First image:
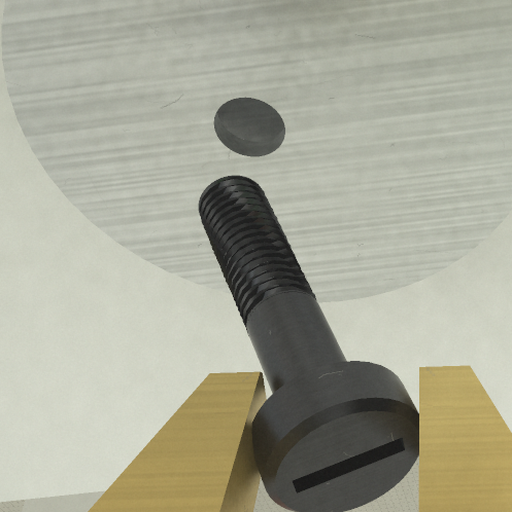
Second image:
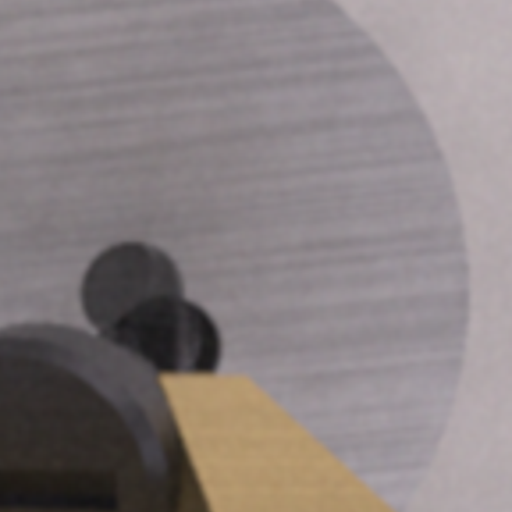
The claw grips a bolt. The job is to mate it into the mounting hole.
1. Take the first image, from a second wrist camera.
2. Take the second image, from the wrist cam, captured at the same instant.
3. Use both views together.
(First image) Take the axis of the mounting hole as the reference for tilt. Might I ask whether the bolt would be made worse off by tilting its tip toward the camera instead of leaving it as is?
No
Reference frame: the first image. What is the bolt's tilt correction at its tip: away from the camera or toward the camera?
The tip needs 9.2° toward the camera.
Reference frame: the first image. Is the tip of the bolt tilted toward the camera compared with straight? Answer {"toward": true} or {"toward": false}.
{"toward": false}
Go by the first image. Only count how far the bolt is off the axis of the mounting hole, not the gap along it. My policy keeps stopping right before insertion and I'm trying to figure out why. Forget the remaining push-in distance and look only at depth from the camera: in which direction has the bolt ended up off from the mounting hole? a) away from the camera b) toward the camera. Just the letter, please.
b
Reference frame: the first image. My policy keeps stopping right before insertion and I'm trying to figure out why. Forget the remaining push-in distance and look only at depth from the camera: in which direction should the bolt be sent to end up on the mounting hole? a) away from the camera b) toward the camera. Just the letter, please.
a
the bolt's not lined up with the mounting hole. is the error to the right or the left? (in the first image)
to the left
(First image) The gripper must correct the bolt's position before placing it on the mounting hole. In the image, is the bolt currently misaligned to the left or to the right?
To the left
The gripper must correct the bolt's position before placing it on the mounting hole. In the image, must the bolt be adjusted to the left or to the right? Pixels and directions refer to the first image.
To the right
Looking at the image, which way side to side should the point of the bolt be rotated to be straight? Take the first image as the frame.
Right
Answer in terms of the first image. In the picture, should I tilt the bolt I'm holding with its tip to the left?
No
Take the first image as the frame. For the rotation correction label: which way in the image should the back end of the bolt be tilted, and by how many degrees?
Left, 19.9°
